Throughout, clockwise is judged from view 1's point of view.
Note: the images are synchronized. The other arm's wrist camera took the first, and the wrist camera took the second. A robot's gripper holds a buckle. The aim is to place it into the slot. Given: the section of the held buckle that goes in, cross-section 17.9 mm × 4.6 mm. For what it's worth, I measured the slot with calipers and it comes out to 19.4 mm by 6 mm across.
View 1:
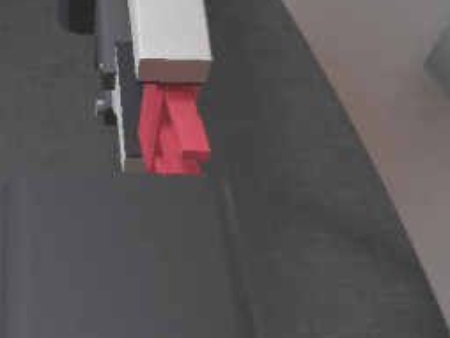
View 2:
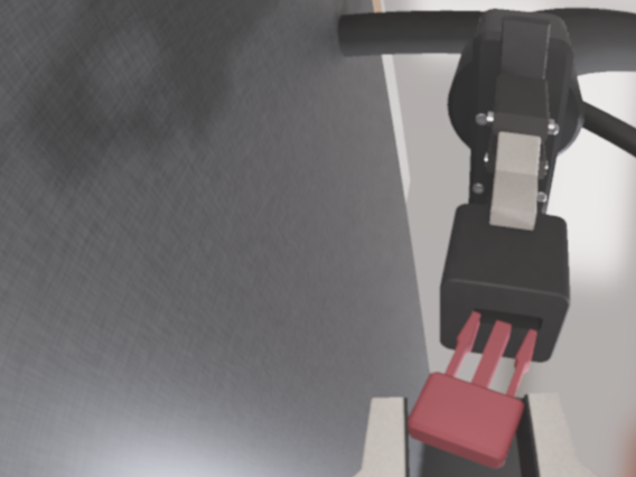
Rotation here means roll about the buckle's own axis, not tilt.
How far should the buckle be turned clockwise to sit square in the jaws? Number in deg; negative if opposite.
-4
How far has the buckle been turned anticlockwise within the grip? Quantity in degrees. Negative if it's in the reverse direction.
-4
